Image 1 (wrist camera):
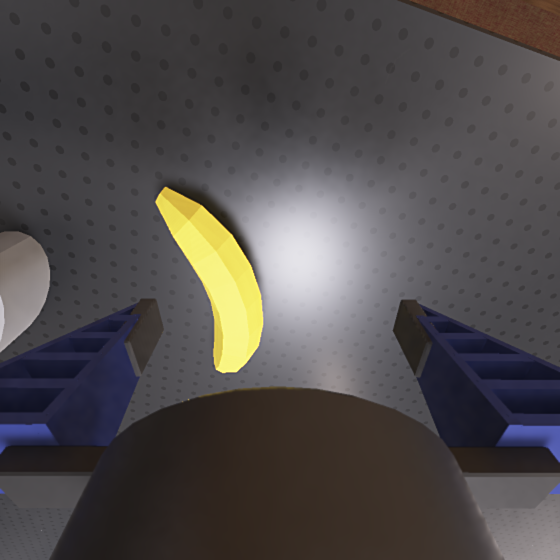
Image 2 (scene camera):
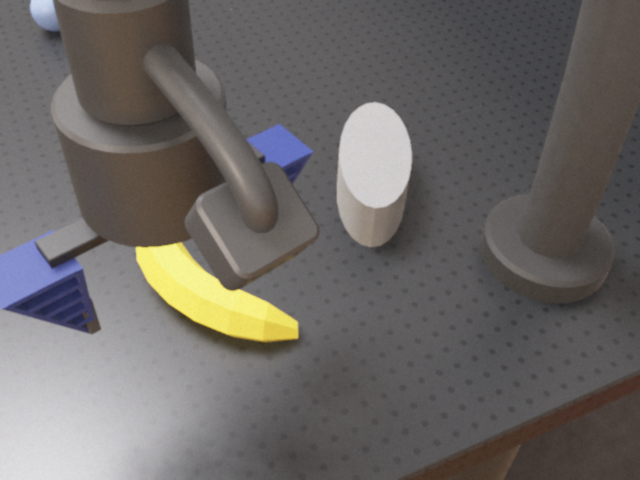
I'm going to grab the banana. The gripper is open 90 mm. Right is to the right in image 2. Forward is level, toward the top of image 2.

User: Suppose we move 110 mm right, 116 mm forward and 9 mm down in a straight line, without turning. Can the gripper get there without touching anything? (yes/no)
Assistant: yes
